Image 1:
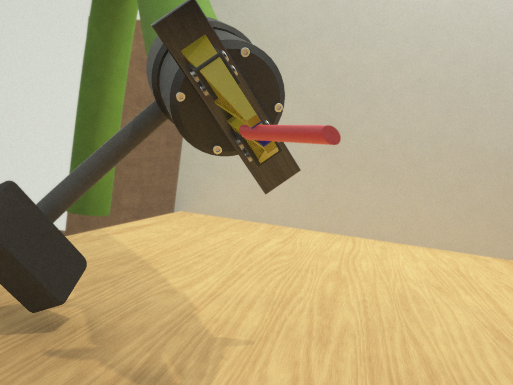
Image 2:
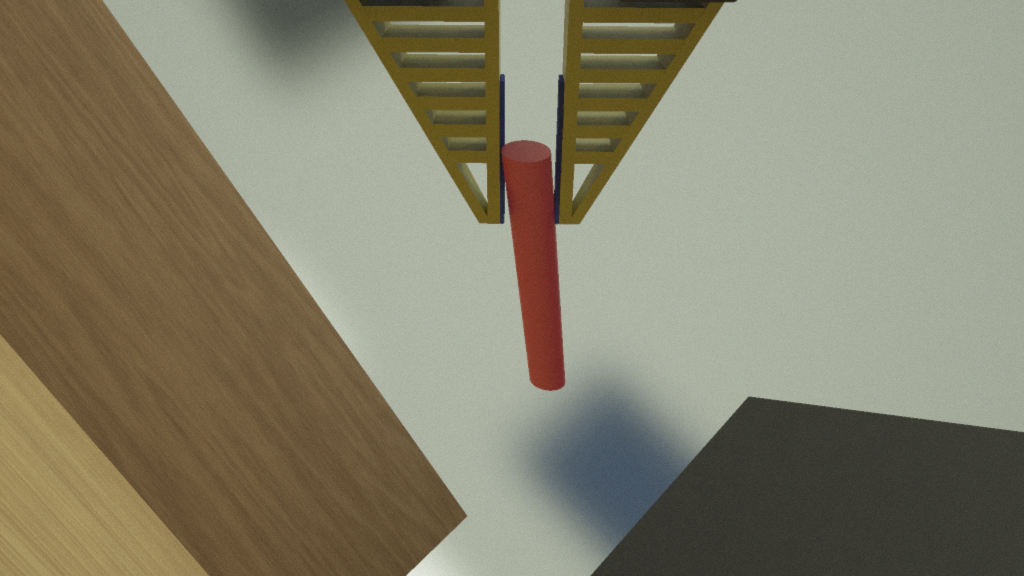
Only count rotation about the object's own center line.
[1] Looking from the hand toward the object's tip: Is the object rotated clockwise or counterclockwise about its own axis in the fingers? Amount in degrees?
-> Clockwise, 18°
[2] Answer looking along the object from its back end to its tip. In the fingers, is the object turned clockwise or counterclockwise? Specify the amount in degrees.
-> Clockwise, 18°
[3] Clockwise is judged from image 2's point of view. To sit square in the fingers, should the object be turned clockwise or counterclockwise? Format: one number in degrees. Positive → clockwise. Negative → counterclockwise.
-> -18
